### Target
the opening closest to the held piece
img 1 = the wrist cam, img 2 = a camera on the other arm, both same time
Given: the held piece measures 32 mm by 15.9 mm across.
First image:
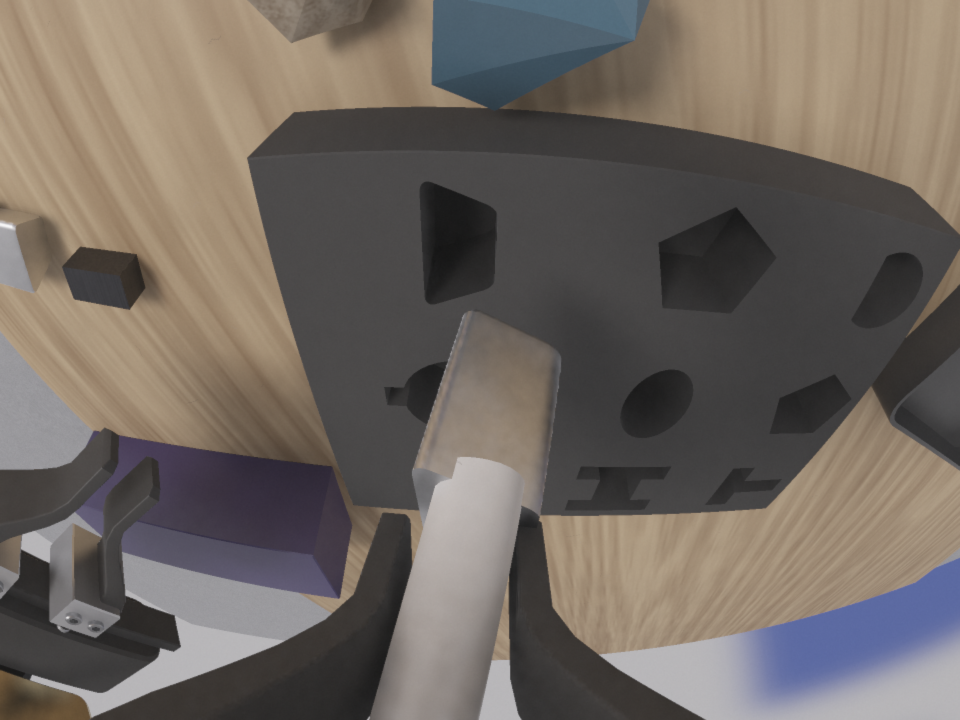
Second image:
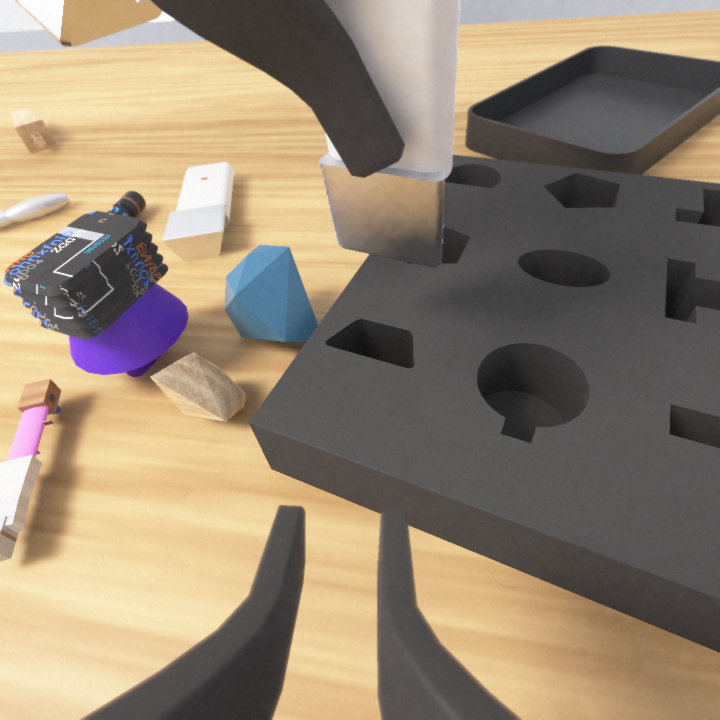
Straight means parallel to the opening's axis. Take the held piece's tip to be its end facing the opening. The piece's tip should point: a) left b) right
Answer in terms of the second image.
a
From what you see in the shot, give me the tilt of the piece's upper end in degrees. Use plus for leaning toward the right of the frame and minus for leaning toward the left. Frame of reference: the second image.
-2.4°
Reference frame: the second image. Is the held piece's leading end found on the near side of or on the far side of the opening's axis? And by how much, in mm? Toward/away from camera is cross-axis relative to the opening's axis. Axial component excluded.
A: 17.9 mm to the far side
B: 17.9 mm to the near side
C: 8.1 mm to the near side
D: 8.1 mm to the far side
D
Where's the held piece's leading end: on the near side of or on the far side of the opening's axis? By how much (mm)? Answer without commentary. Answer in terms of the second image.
8.1 mm to the far side
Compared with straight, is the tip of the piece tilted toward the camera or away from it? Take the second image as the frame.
The tip is tilted 9.5° away from the camera.
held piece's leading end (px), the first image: [510, 380]
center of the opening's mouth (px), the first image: [458, 248]
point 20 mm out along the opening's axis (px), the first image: [452, 308]
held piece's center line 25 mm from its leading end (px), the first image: [481, 511]
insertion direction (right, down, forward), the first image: [0.03, -0.72, 0.69]
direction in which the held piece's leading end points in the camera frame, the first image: [0.20, -0.73, 0.66]
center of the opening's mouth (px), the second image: [375, 340]
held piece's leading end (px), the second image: [396, 239]
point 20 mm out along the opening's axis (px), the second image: [371, 294]
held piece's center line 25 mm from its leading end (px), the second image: [389, 164]
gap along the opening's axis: 33.5 mm
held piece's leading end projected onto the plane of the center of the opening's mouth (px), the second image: [398, 322]
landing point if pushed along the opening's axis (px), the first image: [508, 266]
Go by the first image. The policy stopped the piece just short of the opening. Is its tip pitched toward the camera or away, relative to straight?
Its tip is pitched toward the camera.
